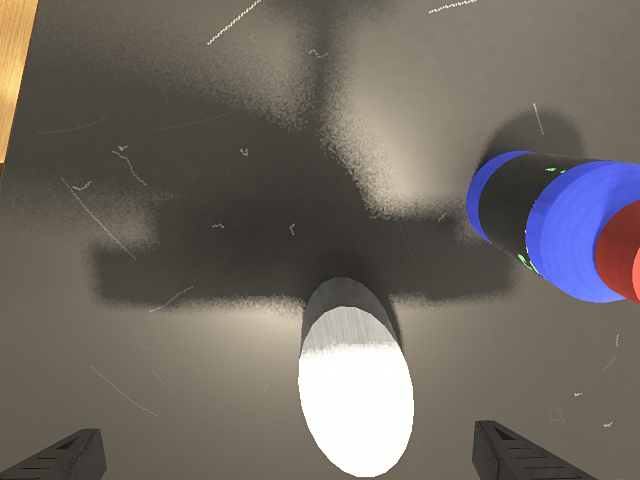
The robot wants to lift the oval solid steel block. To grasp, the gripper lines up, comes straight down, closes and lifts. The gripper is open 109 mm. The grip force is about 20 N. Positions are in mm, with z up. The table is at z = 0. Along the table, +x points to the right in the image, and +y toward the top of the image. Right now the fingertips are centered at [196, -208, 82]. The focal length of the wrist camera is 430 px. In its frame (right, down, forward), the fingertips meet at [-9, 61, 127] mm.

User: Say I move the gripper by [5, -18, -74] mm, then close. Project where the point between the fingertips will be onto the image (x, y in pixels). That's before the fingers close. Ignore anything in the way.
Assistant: [309, 366]

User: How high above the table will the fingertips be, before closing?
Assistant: 8 mm

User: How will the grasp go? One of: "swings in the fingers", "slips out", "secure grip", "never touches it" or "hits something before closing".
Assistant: secure grip

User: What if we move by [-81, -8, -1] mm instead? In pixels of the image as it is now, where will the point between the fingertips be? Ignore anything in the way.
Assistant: [21, 465]

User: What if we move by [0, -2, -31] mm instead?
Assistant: [294, 389]

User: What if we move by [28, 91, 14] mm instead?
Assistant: [411, 125]

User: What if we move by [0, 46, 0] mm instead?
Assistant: [285, 298]

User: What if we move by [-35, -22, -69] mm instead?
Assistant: [223, 378]

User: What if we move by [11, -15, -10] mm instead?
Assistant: [326, 462]

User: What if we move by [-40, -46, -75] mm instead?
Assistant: [217, 414]
